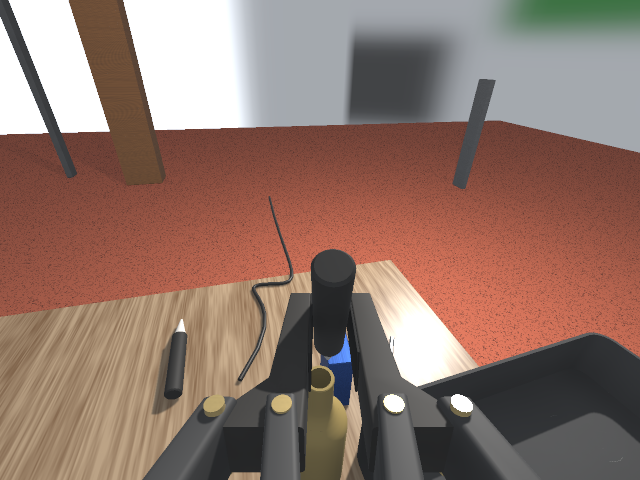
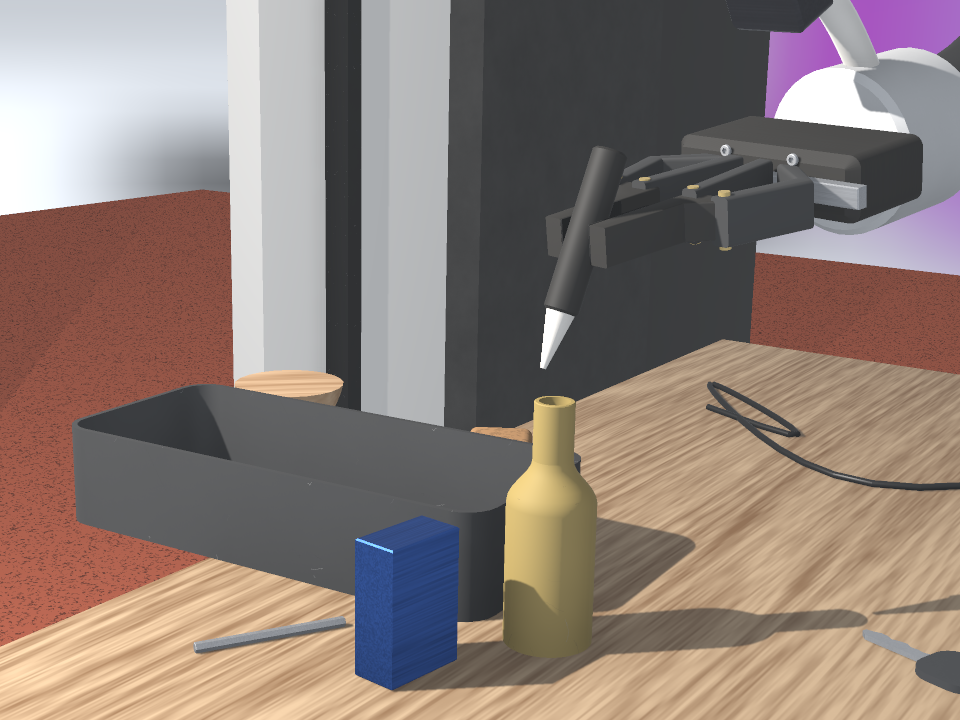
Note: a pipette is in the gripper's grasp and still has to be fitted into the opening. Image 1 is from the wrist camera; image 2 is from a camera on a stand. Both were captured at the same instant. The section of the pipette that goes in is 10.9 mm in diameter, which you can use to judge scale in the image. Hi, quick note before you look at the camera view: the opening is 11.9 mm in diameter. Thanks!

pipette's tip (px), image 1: (327, 357)
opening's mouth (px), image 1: (319, 377)
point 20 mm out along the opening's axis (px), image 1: (320, 352)
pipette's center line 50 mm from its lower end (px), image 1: (330, 315)
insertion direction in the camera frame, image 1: [-0.02, 0.86, 0.51]
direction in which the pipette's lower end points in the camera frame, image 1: [0.00, 0.62, 0.78]
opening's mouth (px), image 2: (555, 400)
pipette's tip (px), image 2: (543, 368)
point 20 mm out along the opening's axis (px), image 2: (556, 348)
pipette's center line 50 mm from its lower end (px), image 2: (583, 238)
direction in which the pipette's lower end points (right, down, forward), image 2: [-0.30, 0.95, 0.01]
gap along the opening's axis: 12.1 mm
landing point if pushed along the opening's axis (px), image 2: (541, 400)
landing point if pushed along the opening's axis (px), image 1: (326, 372)

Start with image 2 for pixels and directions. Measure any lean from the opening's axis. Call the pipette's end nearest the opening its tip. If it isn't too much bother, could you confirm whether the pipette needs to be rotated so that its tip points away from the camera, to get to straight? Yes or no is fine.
Yes

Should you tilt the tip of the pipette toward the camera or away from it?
away

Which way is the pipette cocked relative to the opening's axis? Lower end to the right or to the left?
left

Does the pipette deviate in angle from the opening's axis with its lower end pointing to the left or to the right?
left

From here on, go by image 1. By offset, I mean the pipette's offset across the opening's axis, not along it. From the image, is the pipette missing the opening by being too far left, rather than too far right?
No

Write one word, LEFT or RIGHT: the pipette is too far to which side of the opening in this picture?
RIGHT
